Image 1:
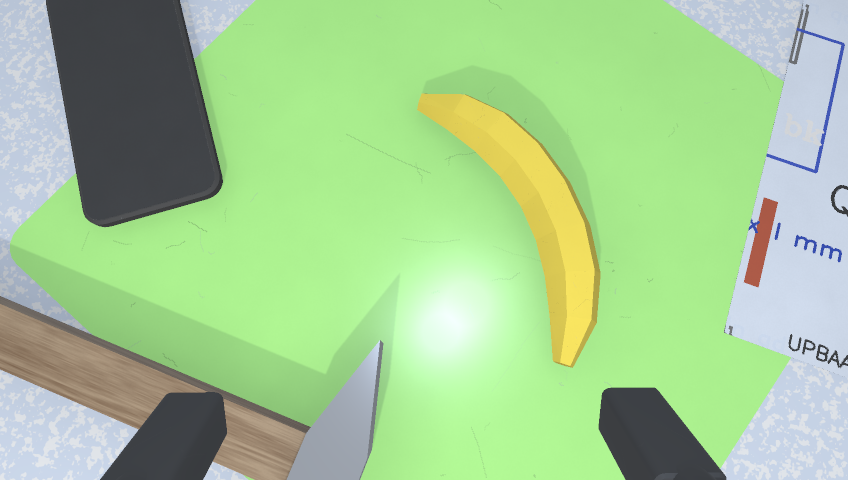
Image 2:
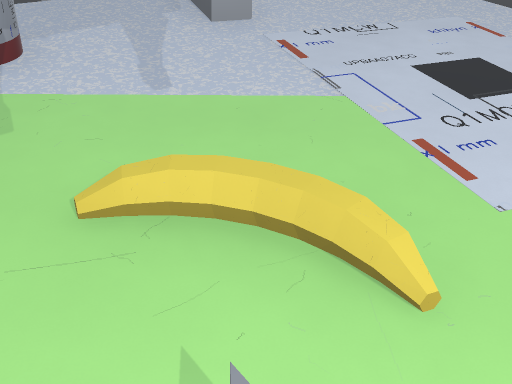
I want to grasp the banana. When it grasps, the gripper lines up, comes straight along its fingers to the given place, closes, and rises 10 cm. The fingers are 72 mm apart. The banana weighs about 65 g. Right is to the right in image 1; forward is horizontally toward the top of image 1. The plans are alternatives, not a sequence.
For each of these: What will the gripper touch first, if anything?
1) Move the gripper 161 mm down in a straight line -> The hammer
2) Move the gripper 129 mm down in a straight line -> Nothing
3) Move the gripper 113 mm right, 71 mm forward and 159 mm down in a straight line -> The banana
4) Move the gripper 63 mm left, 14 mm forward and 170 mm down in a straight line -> The hammer
